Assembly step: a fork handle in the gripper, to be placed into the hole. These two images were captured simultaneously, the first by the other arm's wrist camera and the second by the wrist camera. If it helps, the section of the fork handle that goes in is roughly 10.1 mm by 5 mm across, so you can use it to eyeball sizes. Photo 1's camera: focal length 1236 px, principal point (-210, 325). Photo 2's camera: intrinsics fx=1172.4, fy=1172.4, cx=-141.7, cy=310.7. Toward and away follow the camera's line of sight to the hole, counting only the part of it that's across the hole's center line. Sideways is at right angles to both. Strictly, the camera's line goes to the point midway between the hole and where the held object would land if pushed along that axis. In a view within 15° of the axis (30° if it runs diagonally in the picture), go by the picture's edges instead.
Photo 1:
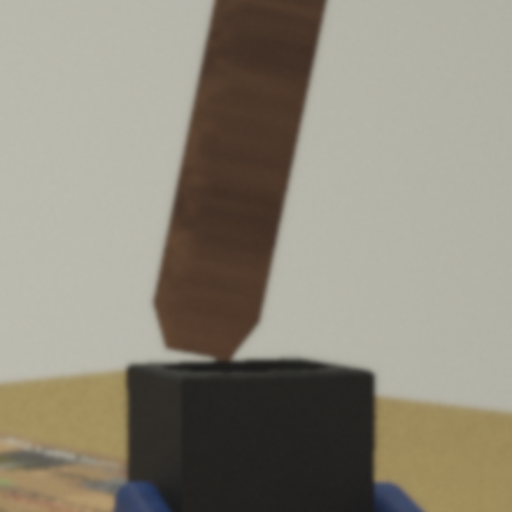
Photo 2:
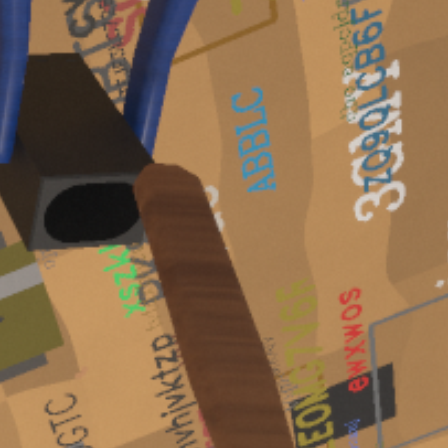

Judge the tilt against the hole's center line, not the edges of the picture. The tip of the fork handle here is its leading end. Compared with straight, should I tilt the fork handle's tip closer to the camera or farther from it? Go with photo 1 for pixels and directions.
Farther from the camera.

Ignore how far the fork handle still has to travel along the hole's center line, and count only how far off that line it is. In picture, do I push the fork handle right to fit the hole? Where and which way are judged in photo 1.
Yes

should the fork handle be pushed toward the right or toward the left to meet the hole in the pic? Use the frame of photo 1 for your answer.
toward the right

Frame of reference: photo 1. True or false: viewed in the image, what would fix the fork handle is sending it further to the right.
True

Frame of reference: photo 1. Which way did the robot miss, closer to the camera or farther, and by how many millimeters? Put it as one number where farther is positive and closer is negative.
-11.1 mm

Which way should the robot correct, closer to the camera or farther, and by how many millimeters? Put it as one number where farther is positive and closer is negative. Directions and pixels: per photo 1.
+11.1 mm

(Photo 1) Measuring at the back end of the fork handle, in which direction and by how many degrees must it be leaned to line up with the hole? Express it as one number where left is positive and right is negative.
+11.1°

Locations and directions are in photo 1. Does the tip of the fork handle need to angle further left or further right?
Further right

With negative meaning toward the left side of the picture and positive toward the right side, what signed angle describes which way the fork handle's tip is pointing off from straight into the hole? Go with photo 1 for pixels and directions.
-11.1°
